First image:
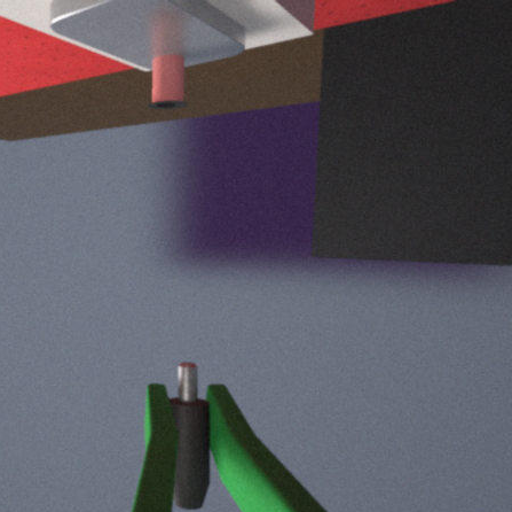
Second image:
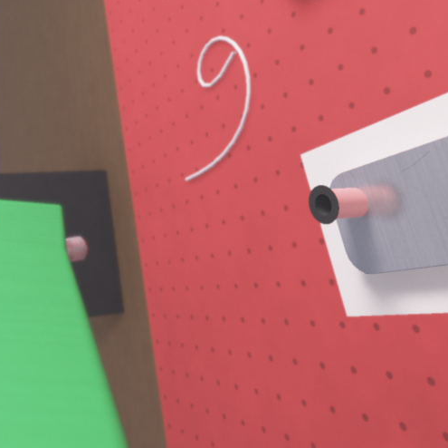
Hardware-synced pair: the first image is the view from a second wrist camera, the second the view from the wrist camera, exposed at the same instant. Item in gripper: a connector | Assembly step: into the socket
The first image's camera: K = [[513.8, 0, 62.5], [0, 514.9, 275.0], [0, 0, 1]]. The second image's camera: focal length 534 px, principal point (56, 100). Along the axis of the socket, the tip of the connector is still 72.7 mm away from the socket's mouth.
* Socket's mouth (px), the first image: (167, 104)
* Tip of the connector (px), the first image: (187, 363)
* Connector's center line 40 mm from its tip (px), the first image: (188, 503)
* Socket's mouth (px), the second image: (323, 204)
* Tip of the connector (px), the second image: (83, 247)
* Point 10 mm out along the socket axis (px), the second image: (295, 206)
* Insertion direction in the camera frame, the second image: [0.95, 0.01, 0.32]
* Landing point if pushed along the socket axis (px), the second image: (318, 228)
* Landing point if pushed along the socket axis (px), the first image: (194, 104)
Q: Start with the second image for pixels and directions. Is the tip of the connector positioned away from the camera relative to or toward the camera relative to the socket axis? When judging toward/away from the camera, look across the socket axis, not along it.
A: Away
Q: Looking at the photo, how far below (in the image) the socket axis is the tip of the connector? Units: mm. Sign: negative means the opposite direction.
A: 6.5
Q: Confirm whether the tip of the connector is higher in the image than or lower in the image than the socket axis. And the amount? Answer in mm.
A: Lower, 6.5 mm
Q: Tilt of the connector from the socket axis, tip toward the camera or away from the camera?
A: Away
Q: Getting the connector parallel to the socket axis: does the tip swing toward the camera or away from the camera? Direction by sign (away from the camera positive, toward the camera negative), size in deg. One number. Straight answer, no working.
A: -7
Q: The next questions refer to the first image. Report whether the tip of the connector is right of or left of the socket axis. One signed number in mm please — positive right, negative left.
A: 7.3
